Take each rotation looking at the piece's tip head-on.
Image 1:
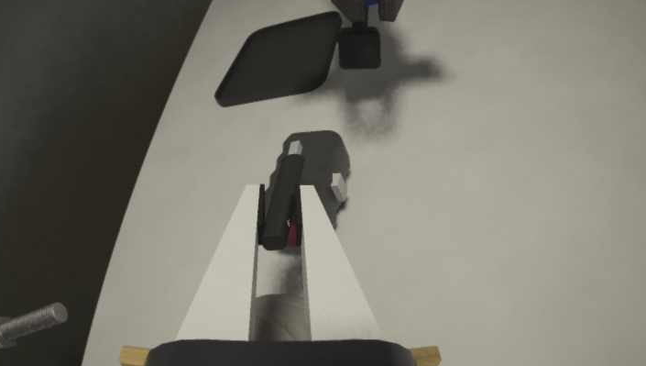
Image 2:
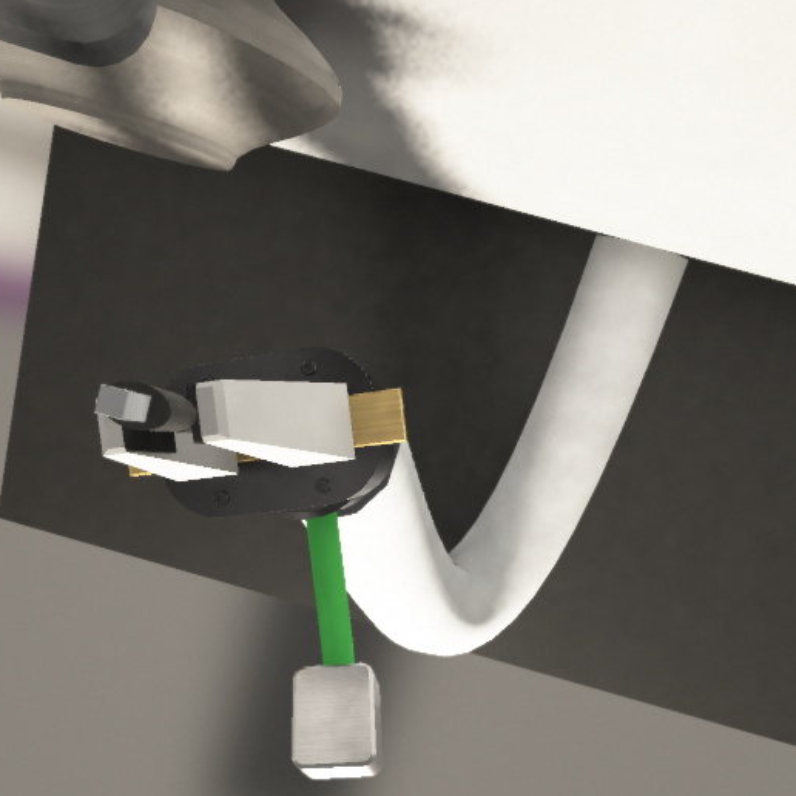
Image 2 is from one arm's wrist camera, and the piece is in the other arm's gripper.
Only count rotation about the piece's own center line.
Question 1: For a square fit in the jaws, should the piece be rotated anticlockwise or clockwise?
Anticlockwise
